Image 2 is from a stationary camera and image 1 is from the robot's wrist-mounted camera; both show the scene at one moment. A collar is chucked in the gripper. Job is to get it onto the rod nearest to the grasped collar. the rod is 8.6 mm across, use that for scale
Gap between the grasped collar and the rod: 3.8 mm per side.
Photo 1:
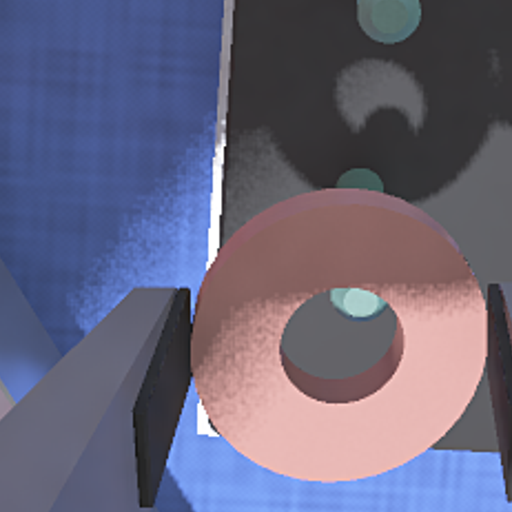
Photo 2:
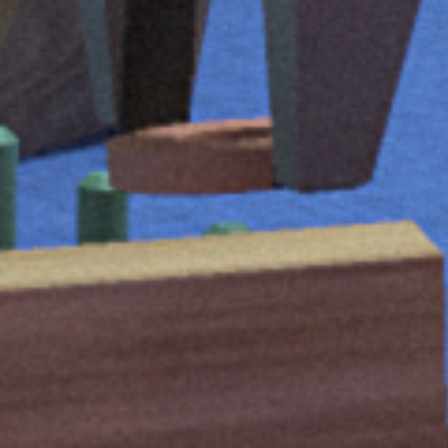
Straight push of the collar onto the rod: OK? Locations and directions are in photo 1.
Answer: No. Swing the collar's rear end 6.2° left and 3.6° away from the camera, pivoting on its leading end. Move the collar 3.2 mm right. Then slide it straight on.
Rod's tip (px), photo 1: (360, 301)
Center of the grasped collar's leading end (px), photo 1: (337, 323)
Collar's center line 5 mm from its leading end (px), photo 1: (341, 341)
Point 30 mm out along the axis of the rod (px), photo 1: (362, 430)
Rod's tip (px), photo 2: (230, 224)
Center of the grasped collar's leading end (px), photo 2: (237, 176)
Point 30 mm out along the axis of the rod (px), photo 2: (237, 29)
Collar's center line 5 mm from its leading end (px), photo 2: (234, 143)
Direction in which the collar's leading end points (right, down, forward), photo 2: [0.06, 0.98, 0.19]
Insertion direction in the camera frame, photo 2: [-0.06, 0.97, 0.23]
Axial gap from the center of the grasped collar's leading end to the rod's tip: 8.2 mm
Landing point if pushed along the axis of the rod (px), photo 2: (235, 229)
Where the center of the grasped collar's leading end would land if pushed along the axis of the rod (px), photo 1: (338, 293)

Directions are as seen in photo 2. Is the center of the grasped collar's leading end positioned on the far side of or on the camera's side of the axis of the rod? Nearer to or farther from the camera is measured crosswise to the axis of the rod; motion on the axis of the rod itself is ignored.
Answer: Camera's side

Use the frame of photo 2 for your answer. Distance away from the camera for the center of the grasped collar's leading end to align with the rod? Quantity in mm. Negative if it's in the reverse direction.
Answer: 3.3
